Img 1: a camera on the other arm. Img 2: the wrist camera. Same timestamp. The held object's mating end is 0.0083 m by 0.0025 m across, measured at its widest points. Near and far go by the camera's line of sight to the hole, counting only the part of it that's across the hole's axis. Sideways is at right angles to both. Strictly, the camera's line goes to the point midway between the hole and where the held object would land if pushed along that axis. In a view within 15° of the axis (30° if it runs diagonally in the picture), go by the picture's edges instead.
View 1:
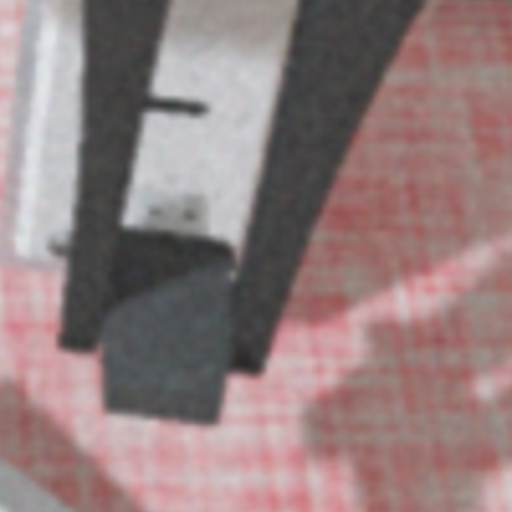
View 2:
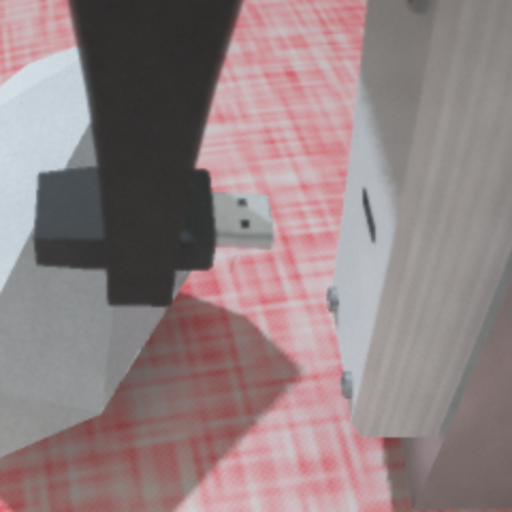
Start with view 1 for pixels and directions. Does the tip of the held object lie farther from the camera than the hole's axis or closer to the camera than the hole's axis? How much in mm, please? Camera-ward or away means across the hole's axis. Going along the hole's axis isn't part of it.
farther, 0.3 mm
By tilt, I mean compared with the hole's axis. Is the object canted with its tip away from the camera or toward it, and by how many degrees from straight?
Tip away from the camera, 6.9°
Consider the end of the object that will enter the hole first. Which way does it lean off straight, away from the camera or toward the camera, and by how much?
Away from the camera, 6.9°
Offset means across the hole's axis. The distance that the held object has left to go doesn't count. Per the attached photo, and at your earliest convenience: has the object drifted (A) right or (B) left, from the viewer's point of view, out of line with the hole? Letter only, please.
A
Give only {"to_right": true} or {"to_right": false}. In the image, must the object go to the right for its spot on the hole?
{"to_right": false}
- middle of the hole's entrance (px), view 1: [169, 105]
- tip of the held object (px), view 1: [172, 197]
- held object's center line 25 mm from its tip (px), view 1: [163, 387]
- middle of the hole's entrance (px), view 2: [368, 215]
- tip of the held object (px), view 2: [270, 221]
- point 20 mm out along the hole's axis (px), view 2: [201, 218]
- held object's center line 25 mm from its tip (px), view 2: [56, 217]
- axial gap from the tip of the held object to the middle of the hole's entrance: 11.9 mm
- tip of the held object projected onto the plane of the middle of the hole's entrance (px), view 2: [369, 221]
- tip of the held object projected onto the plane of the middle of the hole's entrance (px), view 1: [177, 107]
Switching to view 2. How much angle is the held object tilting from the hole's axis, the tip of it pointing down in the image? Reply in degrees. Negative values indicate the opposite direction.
4.9
